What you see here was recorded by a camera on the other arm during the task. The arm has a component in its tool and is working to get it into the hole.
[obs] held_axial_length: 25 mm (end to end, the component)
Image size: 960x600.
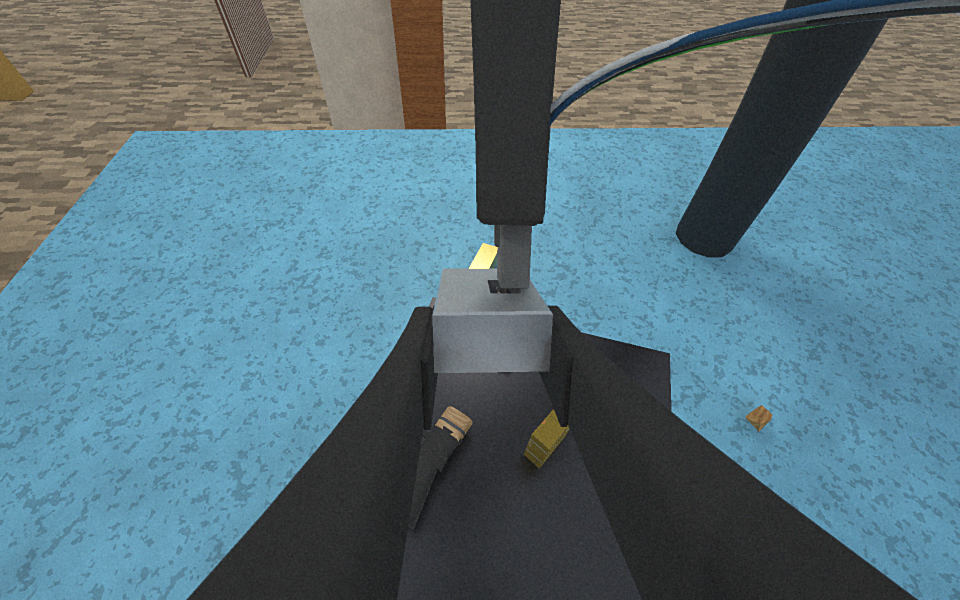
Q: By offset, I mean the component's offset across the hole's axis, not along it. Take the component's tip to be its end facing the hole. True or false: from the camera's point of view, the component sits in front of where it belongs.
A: False
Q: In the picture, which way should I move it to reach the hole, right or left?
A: left
